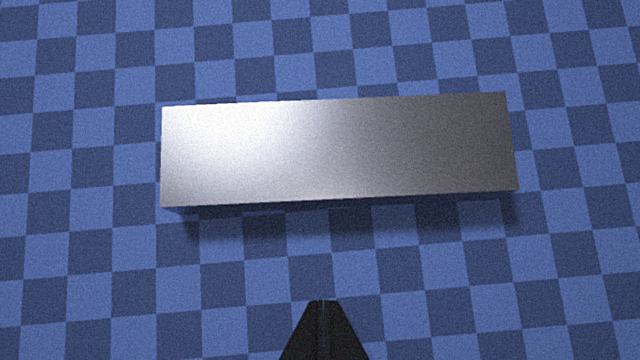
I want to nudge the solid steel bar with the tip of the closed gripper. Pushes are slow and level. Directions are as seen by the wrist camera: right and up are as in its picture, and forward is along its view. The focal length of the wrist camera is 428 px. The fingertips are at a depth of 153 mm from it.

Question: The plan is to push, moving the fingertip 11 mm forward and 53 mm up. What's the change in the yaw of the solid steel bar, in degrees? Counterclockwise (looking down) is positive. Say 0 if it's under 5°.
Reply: -12

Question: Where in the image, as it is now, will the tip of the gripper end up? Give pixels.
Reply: (322, 160)

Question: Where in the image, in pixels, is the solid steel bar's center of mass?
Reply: (336, 155)
